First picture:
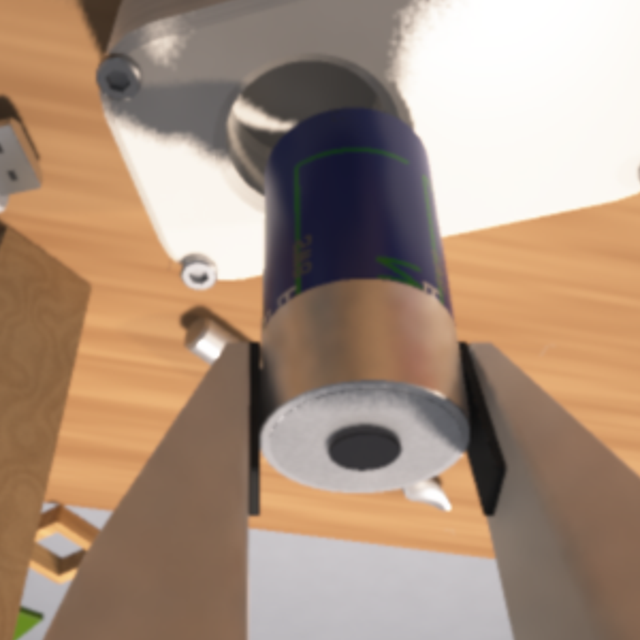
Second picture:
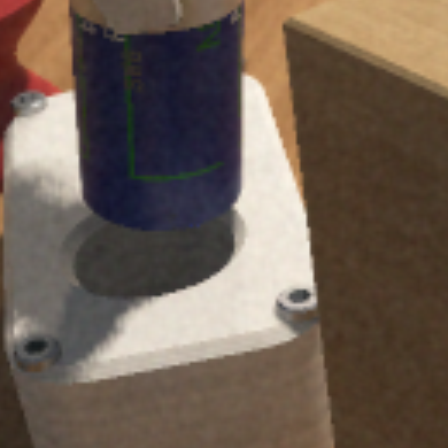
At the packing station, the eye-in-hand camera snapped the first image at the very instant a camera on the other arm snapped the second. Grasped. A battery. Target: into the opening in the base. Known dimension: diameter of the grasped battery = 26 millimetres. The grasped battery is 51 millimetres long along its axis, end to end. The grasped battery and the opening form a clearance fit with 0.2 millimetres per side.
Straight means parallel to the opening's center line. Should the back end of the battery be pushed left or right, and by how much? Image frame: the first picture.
Right, 2°
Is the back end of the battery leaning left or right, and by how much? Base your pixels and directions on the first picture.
Left, 2°
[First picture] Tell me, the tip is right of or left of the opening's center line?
Right
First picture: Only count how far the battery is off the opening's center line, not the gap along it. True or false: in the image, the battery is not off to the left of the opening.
True
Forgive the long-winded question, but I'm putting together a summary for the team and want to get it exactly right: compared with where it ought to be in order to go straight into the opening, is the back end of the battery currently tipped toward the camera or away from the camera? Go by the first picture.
Away
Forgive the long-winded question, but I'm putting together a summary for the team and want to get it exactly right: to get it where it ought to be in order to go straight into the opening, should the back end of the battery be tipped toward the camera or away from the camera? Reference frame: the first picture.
Toward
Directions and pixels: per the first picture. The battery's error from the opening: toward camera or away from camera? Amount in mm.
Away from camera, 2.5 mm.
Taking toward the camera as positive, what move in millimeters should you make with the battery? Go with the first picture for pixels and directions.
2.5 mm
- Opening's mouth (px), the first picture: [307, 144]
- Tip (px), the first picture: [346, 175]
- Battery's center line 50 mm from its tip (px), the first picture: [364, 444]
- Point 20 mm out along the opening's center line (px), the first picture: [311, 216]
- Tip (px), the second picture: [161, 186]
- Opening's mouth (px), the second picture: [151, 242]
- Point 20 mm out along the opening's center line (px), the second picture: [130, 134]
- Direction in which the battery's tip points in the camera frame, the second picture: [-0.03, 0.78, 0.63]
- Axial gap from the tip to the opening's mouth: 6.5 mm
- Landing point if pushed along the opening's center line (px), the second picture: [168, 220]
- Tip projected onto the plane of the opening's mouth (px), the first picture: [344, 153]
